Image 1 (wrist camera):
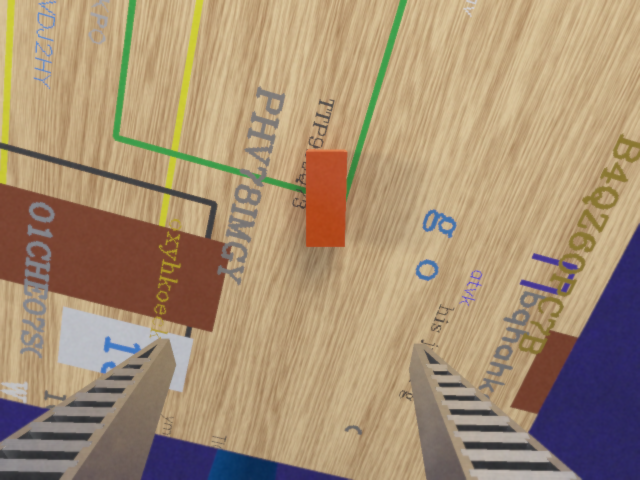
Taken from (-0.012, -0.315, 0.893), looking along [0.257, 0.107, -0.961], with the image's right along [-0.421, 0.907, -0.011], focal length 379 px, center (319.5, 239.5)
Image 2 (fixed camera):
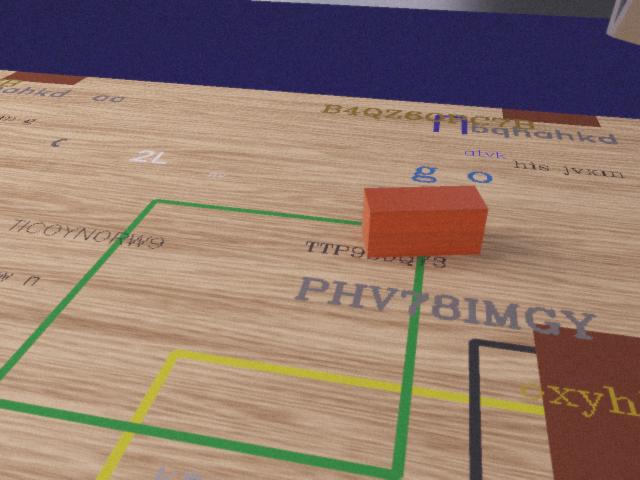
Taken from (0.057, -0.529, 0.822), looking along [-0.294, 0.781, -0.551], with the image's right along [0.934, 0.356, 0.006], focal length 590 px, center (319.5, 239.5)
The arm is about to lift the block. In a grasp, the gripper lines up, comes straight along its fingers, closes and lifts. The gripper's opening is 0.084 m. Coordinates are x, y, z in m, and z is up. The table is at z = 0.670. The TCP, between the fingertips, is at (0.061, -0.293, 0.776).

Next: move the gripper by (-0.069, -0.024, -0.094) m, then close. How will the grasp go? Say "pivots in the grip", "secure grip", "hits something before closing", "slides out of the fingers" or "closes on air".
secure grip
